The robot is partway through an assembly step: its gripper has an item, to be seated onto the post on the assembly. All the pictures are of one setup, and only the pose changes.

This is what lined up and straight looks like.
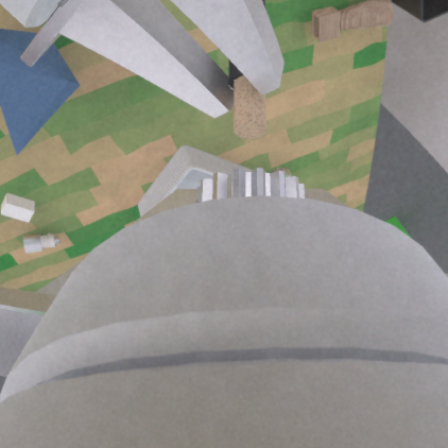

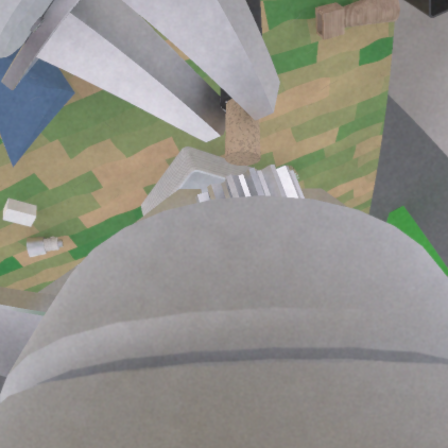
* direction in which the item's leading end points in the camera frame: [-0.31, -0.87, 0.40]

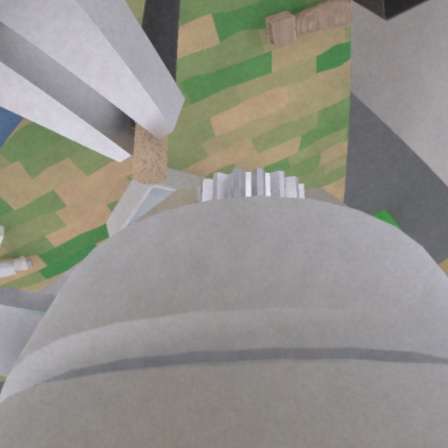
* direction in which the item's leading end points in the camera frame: [0.00, -0.90, 0.43]

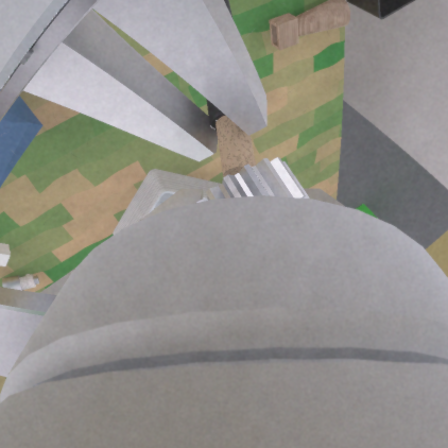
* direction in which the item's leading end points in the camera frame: [-0.49, -0.78, 0.39]

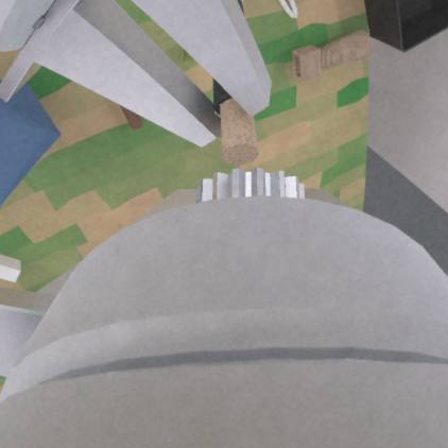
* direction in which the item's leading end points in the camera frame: [0.00, -0.90, 0.43]

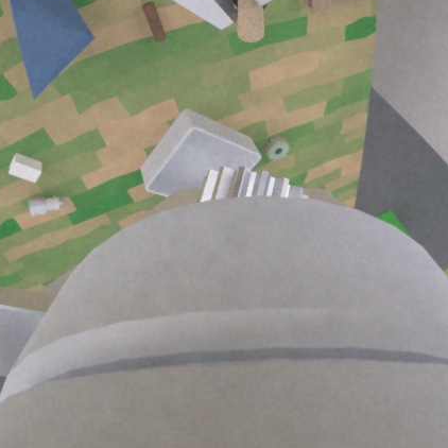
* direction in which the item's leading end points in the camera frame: [0.24, -0.88, 0.41]

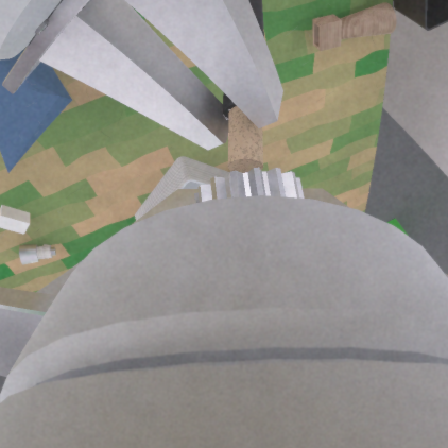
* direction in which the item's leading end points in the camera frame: [-0.13, -0.90, 0.43]

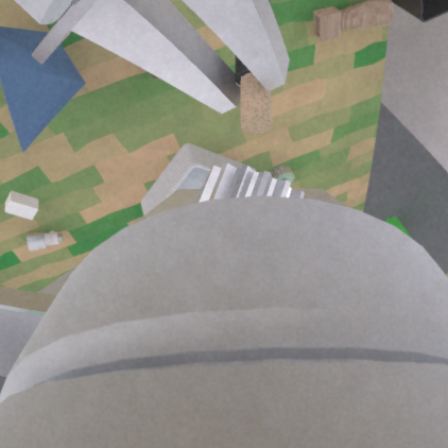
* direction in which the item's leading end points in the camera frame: [0.33, -0.86, 0.40]
